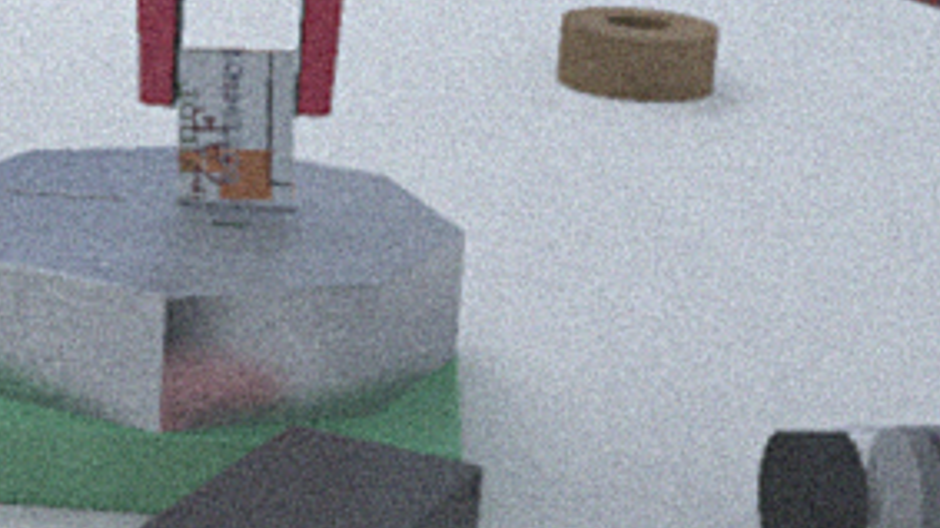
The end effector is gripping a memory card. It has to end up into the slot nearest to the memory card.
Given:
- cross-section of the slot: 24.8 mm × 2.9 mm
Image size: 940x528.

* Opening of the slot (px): x=235, y=206
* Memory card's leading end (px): x=235, y=199
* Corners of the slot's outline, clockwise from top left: x=176, y=200, x=294, y=208, x=294, y=212, x=175, y=203
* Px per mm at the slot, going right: 4.8
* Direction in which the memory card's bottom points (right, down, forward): [-0.02, 0.97, 0.23]
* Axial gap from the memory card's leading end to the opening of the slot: 1.5 mm
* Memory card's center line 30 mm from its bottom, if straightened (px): x=243, y=59
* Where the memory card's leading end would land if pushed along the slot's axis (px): x=235, y=206
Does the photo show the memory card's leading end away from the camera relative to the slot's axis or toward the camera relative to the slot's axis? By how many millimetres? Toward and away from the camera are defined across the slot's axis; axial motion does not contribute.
Hard to tell from this view: probably between 3.0 mm toward and 8.0 mm away. I'd look again from closer, or from another side.
